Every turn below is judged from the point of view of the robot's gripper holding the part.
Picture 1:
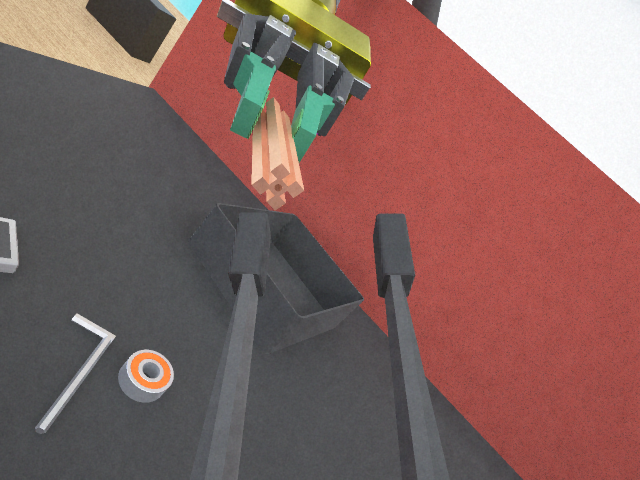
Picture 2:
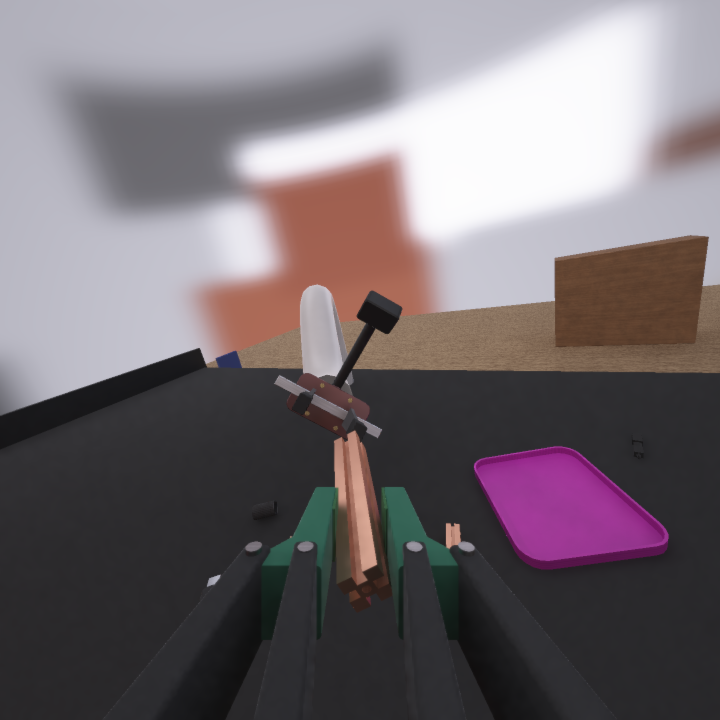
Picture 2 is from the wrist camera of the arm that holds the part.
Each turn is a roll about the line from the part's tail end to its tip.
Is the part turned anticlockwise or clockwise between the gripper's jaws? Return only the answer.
Anticlockwise

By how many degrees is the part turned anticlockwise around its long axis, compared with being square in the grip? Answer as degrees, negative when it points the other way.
26.5
